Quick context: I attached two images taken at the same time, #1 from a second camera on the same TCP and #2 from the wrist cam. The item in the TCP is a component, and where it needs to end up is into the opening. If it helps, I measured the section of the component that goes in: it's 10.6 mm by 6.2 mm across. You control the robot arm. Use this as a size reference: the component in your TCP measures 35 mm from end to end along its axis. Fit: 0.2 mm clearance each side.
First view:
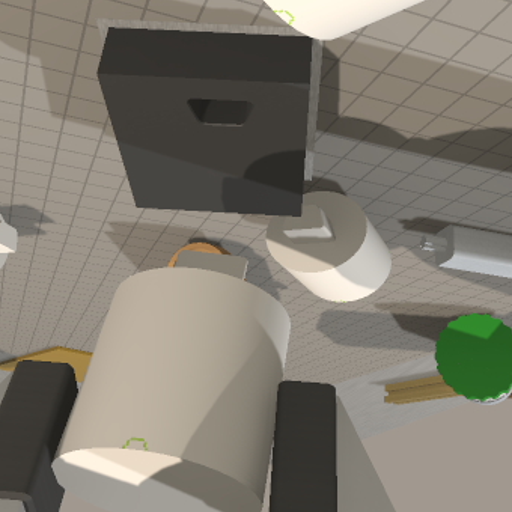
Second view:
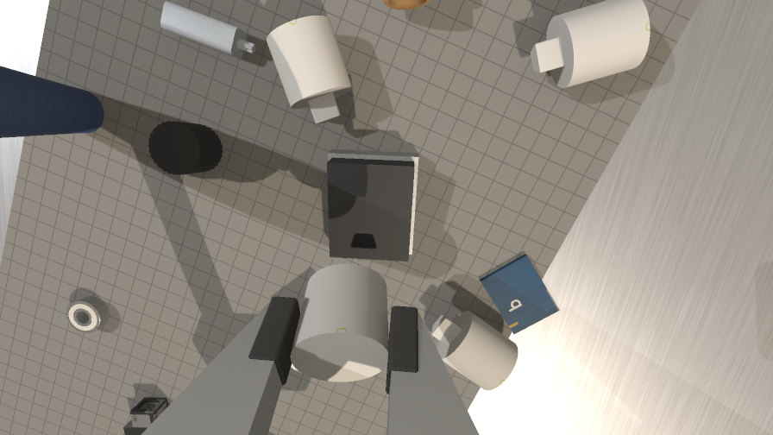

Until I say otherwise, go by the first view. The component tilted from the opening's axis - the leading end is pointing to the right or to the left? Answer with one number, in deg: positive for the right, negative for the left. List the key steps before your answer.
Leading end at (214, 265)
30 mm back along its center line: (165, 452)
If it were straight, that would be at (190, 471)
The difference has a component of 26.2 px to the left
At about 7.87 px/mm, that's 26.2 / 7.87 = 3.3 mm
Its back end leans asin(3.3 / 30) = 6° that way, so its leading end points to the right
=> 6
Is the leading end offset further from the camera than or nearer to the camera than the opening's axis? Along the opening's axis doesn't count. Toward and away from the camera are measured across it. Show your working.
The first view: leading end at (214, 265), opening at (221, 113)
The second view: leading end at (349, 269), opening at (363, 241)
Let g be the gap along the axis, d the offset away from the first view's camera, and s the offset to the right in the first view
s ≈ 2.0 mm
In the first view it looks 23.1 mm out along the axis: 0.79 g + 0.62 d - 0.01 s = 23.1
In the second view it looks 11.0 mm out along the axis: 0.43 g - 0.9 d + 0.1 s = 11.0
Solving: g = 28.1 mm, d = 1.4 mm
=> further
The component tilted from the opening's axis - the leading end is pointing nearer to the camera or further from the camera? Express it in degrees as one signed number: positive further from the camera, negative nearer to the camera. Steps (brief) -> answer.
If it were straight, the component would be seen about 64° from end-on
It's seen about 52° from end-on
Its back end leans 64 - 52 = 12° nearer to the camera, so its leading end points further from the camera
=> 12
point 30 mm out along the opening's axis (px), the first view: (200, 270)
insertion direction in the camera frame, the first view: [0.07, -0.84, 0.54]
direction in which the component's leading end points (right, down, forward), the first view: [0.15, -0.70, 0.70]
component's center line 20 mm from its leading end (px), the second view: (344, 314)
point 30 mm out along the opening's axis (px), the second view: (353, 277)
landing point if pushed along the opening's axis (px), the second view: (359, 237)
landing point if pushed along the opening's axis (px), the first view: (231, 120)
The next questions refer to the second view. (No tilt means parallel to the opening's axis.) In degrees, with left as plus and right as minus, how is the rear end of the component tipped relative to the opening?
-8°
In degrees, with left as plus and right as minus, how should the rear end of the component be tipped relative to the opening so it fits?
+8°
